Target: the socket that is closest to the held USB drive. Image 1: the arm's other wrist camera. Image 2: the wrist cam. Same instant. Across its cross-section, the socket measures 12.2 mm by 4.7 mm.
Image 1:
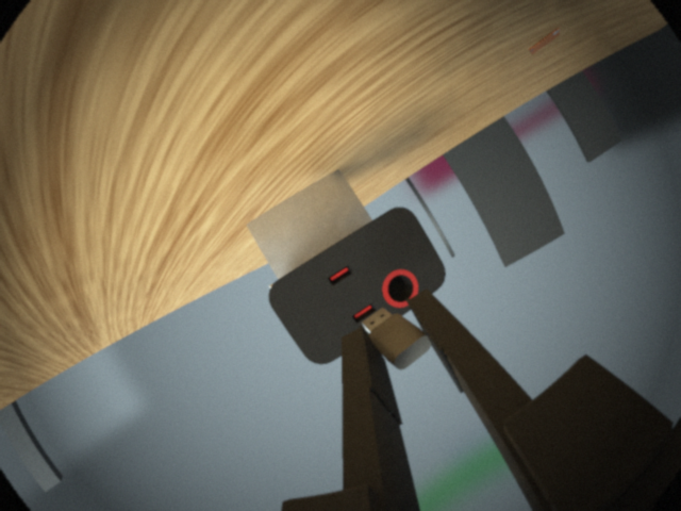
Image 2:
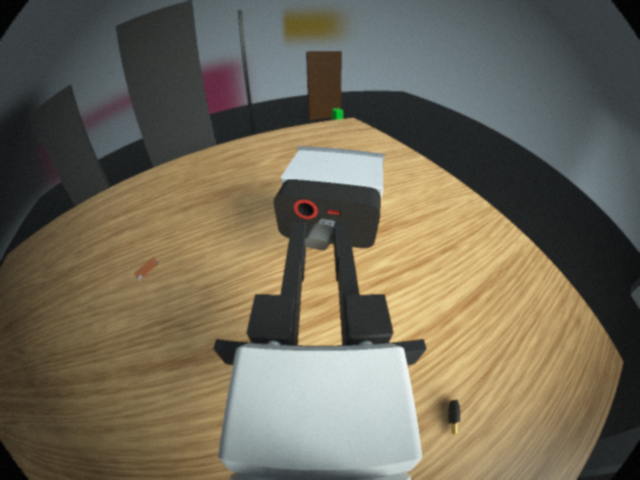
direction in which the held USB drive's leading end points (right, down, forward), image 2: [0.27, -0.48, 0.83]
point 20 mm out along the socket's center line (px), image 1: (373, 321)
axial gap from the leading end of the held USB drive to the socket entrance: 13 mm
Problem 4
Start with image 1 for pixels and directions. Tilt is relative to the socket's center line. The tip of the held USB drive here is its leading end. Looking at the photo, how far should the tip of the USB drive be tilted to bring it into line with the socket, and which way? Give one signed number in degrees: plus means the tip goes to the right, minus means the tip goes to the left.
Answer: 12°
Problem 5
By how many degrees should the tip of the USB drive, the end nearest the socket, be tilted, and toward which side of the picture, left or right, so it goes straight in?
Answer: 12° to the right
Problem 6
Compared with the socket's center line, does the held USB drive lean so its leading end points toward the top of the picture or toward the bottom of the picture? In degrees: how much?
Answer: up, 11°
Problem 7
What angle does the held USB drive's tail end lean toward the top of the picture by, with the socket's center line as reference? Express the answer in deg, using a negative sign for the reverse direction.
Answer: -11
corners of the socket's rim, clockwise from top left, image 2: (325, 209), (340, 211), (340, 216), (325, 214)
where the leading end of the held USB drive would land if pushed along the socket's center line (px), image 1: (368, 312)
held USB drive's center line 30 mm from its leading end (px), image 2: (317, 241)
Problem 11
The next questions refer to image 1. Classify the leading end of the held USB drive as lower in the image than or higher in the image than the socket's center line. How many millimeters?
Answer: 0 mm
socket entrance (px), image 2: (333, 212)
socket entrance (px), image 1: (364, 313)
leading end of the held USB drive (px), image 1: (374, 318)
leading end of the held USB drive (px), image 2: (328, 222)
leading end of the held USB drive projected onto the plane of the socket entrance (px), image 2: (331, 211)
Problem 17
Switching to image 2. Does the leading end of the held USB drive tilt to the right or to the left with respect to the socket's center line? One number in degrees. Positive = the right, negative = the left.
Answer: 7
